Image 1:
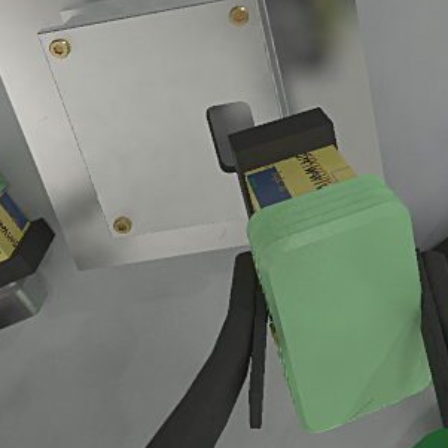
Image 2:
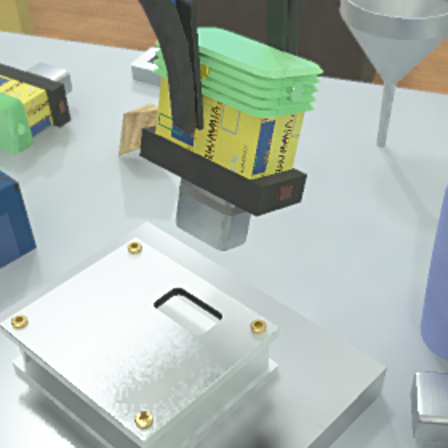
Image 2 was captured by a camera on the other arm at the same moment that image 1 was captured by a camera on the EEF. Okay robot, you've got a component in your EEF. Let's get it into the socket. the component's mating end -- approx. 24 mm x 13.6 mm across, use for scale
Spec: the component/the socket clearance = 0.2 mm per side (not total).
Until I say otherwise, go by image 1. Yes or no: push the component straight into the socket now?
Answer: No. Tilt the component's rear end 15° left and 7° farther from the camera, pivoting on its leading end. Move the component 0.0128 m left and 0.0046 m farther from the camera. Then push it straight in.
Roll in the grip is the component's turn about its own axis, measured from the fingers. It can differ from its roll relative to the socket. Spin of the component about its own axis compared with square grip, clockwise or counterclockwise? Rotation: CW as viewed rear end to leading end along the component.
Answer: Counterclockwise
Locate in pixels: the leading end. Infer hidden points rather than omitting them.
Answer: (274, 176)
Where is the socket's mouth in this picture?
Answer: (234, 138)
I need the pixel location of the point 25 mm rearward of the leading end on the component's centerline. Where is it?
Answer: (300, 224)
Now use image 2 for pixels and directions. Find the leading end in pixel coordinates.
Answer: (210, 234)
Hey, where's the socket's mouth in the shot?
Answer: (187, 310)
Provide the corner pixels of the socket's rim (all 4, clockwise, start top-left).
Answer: (149, 304), (177, 284), (226, 316), (198, 337)
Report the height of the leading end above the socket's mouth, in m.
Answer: 0.0262
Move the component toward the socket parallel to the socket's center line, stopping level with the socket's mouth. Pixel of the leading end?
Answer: (213, 290)
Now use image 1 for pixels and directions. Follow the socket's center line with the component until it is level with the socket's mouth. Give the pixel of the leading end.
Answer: (277, 129)
